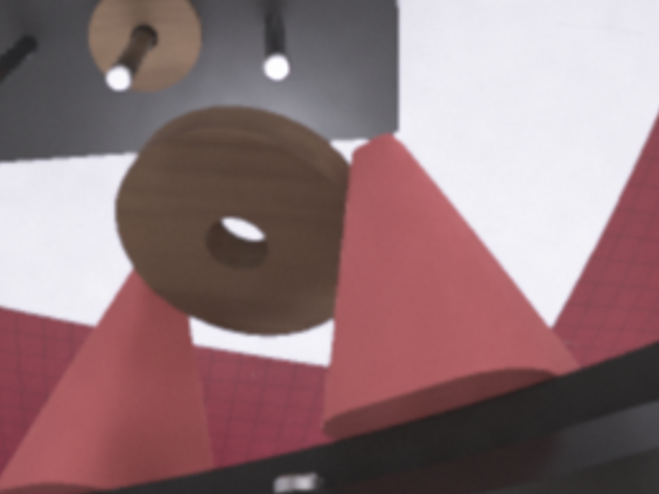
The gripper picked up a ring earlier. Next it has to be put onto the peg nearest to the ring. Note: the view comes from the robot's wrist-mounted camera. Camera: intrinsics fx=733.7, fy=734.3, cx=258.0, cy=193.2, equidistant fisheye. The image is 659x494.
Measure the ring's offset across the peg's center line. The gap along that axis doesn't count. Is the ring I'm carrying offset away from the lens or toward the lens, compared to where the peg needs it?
It's offset toward the lens.
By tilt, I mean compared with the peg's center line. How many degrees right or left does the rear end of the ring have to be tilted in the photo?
15° right.
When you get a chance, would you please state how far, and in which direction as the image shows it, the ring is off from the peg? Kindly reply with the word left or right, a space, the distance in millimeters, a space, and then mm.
left 6.2 mm
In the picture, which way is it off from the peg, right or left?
left
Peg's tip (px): (277, 68)
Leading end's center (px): (249, 214)
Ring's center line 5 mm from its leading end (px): (240, 235)
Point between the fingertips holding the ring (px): (257, 208)
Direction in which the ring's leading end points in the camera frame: [0.25, -0.58, 0.77]
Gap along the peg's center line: 90.3 mm
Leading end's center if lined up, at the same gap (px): (290, 232)
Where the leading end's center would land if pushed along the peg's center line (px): (253, 57)
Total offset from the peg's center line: 7.0 mm
